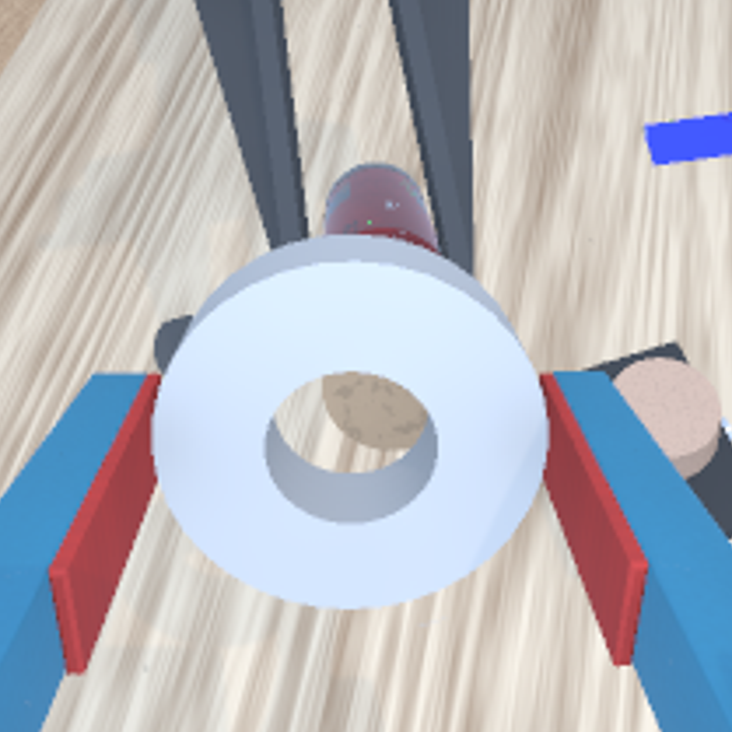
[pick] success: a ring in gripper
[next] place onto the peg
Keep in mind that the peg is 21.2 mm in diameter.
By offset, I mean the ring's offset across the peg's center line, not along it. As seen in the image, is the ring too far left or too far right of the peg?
Too far left
